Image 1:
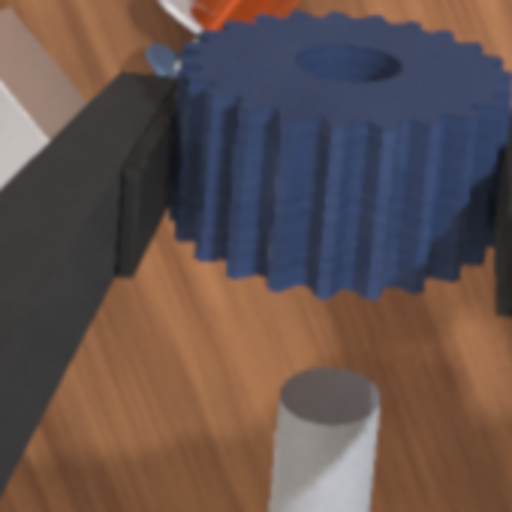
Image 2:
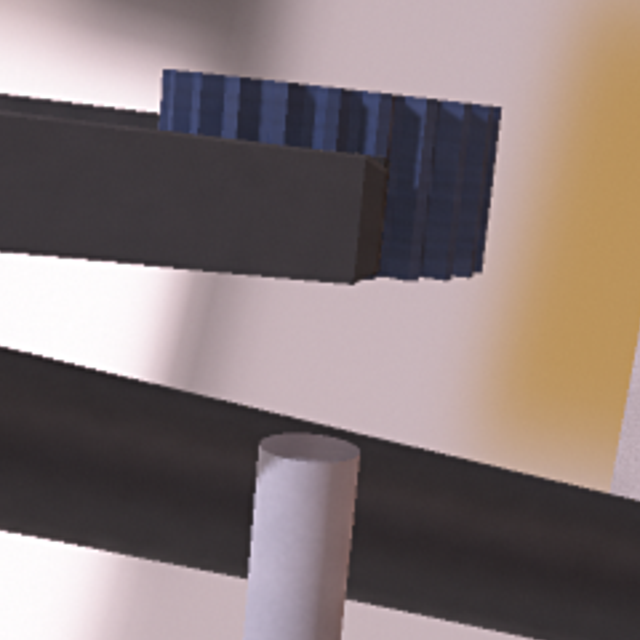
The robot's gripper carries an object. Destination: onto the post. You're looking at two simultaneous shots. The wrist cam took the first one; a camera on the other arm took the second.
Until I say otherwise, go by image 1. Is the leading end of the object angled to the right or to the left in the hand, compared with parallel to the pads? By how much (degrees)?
0°

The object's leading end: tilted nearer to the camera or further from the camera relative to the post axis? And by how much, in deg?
0°

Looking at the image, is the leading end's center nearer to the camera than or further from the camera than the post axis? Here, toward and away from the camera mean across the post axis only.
Nearer
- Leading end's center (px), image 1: (334, 216)
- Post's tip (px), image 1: (330, 395)
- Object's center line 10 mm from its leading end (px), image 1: (344, 116)
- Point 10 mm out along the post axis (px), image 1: (339, 300)
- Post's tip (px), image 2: (309, 447)
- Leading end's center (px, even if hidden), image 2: (319, 252)
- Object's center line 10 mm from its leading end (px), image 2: (329, 145)
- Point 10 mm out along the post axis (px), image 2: (319, 347)
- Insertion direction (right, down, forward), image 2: [-0.11, 0.97, 0.22]
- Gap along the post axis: 18.9 mm
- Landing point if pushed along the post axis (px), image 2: (302, 443)
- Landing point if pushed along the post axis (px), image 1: (317, 399)
